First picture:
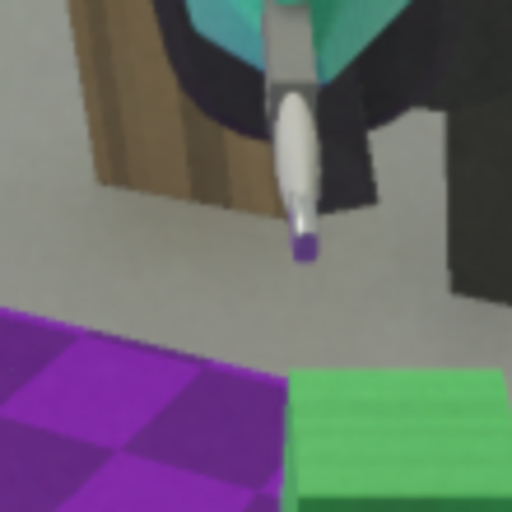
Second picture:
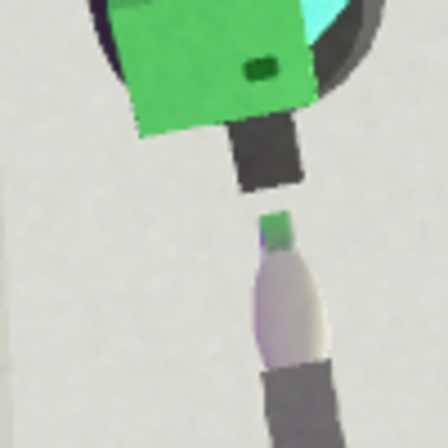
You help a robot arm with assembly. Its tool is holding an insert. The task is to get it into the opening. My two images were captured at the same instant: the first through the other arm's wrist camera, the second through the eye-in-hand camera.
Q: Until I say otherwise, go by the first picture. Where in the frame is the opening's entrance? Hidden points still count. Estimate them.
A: (358, 421)

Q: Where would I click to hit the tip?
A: (306, 248)

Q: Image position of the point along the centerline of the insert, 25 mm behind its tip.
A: (294, 121)

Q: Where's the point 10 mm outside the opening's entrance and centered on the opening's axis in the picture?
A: (350, 350)

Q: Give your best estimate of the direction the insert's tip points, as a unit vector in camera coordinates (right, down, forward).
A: [0.00, 0.67, -0.74]

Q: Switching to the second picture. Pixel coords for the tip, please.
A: (275, 222)

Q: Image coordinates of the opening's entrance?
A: (261, 69)

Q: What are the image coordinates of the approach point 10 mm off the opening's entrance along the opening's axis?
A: (267, 111)

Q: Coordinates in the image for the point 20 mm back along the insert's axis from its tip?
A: (292, 335)

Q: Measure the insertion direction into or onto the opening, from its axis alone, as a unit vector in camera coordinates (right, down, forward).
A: [-0.02, -0.67, 0.74]

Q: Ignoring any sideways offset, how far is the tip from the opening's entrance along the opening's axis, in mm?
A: 28.1 mm

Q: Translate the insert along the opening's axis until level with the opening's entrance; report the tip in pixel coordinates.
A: (256, 92)

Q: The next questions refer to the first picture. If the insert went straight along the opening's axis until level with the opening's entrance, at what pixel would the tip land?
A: (323, 430)

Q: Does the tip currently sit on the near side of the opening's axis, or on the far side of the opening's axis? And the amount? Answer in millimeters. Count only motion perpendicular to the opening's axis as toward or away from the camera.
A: 0.7 mm to the far side

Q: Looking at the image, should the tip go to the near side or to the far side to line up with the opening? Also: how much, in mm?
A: 0.7 mm to the near side

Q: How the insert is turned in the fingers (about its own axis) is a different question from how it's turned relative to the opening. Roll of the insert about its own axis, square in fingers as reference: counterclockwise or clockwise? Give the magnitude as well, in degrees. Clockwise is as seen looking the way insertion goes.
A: Can't tell exactly from this view: probably between 16° clockwise and 18° counterclockwise. I'd look again from closer, or from another side.

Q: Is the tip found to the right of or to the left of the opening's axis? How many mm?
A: 3.3 mm left

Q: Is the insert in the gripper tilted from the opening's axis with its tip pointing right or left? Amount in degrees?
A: 0°

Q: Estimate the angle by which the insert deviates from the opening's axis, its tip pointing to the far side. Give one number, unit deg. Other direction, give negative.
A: 0

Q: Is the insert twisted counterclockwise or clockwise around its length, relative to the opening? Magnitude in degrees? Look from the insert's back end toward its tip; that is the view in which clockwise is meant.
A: Can't tell exactly from this view: probably between 22° clockwise and 11° counterclockwise. A closer look or another angle would help.

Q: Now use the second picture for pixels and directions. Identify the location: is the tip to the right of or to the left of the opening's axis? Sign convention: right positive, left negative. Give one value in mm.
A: -1.0

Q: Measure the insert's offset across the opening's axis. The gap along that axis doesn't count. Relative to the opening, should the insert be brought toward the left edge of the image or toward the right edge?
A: It should be brought toward the right edge.
